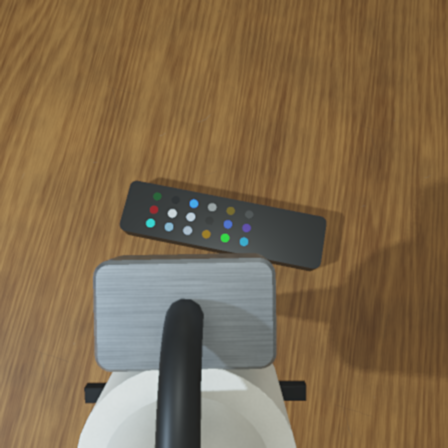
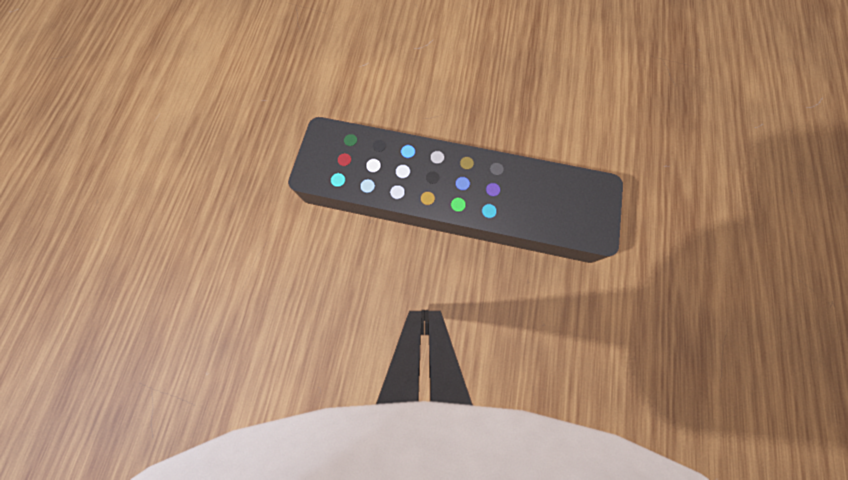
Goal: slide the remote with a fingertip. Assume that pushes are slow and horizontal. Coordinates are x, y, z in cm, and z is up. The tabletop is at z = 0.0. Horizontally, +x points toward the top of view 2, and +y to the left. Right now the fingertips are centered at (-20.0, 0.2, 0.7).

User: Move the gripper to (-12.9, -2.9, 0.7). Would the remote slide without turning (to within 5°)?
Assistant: No.

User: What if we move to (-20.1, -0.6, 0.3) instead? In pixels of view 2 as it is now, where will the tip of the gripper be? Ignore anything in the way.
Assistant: (438, 316)

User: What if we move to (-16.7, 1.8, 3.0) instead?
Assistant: (388, 238)

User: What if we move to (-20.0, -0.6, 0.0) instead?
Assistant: (440, 315)

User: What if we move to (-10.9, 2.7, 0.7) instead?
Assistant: (380, 152)

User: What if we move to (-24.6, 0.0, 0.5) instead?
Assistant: (428, 416)
